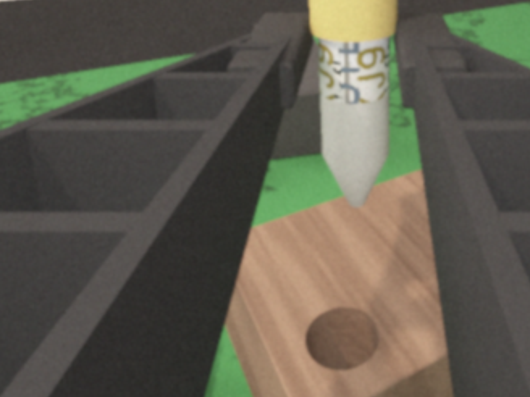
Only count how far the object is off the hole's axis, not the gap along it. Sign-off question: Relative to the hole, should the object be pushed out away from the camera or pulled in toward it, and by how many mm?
In toward the camera, 16.4 mm
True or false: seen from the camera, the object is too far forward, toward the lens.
False
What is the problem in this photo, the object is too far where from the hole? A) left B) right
B
